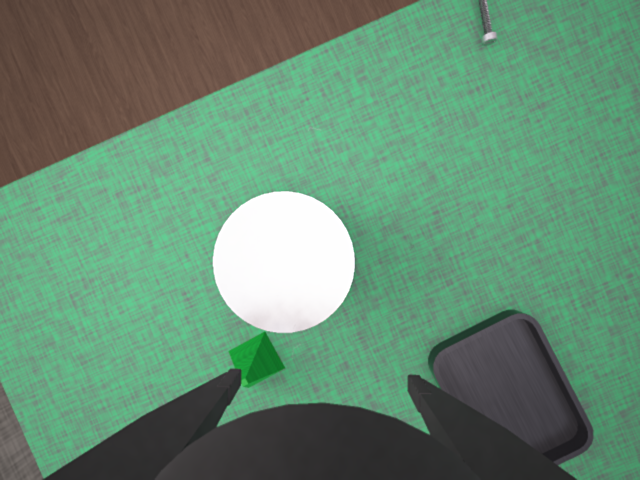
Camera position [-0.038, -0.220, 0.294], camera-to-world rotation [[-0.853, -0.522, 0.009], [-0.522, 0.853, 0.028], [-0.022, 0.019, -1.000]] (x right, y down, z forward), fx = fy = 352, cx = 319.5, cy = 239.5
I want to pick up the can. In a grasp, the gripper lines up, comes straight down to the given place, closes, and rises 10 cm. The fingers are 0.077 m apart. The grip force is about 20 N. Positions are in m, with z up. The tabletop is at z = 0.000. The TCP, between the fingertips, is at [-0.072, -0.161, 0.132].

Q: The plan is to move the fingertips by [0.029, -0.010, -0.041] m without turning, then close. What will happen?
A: It slips out as the fingers close.

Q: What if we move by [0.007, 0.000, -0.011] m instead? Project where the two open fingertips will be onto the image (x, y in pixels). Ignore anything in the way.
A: [234, 360] and [389, 365]

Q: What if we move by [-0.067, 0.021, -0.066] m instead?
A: [337, 416] and [456, 420]
